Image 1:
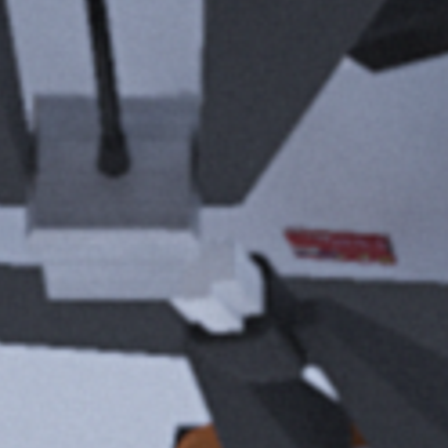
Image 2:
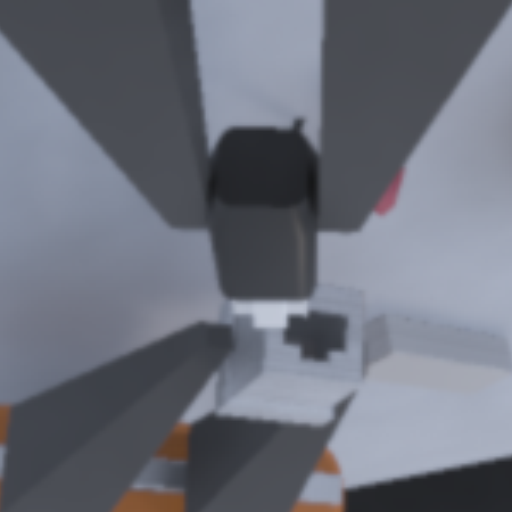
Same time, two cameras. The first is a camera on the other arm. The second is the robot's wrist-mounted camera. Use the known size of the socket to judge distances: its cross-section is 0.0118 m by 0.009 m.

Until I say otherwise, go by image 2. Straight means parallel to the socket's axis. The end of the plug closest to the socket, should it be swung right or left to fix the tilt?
It should be swung left.
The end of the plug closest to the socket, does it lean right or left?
It leans right.
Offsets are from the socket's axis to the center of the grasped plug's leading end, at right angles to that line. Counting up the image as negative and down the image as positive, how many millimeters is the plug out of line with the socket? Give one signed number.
-1 mm
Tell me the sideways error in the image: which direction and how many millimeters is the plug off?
Left, 12 mm
